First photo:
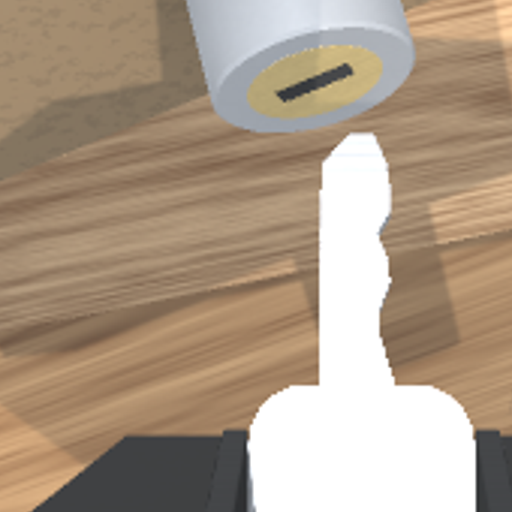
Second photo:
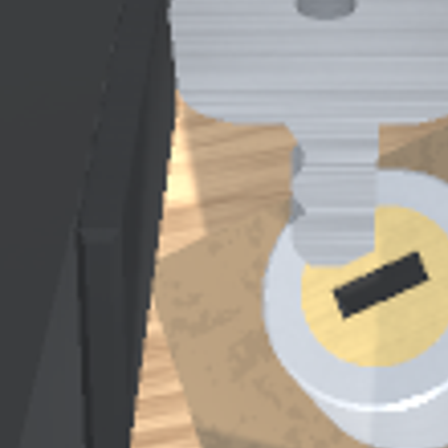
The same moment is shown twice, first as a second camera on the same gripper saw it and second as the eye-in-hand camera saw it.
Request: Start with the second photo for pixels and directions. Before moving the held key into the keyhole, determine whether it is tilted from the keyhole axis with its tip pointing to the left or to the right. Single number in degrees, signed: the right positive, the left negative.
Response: -14

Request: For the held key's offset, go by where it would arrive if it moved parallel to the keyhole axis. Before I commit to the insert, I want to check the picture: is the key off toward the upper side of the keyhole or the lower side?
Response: It's off toward the upper side in the picture.

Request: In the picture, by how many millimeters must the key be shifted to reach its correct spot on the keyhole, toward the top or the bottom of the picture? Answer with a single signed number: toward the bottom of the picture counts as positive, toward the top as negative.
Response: +0.7 mm

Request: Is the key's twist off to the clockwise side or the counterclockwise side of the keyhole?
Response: clockwise

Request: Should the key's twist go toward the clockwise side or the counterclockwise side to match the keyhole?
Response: counterclockwise

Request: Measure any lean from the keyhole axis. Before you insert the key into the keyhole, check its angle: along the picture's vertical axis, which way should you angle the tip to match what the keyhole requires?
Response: Up

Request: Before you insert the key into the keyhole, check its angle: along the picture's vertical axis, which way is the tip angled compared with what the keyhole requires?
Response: Down

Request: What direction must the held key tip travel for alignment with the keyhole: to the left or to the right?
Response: right

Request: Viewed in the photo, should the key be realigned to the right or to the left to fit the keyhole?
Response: Right
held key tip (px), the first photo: [361, 138]
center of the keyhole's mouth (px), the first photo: [315, 83]
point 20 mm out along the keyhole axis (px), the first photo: [366, 269]
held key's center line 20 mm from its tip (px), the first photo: [361, 341]
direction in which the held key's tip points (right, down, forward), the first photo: [0.00, -0.97, 0.26]
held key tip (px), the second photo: [325, 252]
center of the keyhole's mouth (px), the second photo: [380, 284]
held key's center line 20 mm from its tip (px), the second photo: [325, 132]
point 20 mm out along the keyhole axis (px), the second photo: [319, 197]
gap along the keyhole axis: 6.6 mm
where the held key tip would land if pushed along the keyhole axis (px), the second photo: [345, 279]
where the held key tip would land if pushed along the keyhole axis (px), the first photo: [344, 79]

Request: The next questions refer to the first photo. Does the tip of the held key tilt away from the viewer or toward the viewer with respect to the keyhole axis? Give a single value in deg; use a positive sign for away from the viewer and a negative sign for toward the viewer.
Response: -4

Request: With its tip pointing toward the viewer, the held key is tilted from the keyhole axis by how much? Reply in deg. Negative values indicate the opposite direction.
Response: 4

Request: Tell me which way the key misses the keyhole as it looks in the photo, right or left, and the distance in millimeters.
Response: Right, 2.9 millimeters

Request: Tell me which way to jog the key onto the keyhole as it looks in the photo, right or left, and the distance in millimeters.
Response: Left, 2.9 millimeters
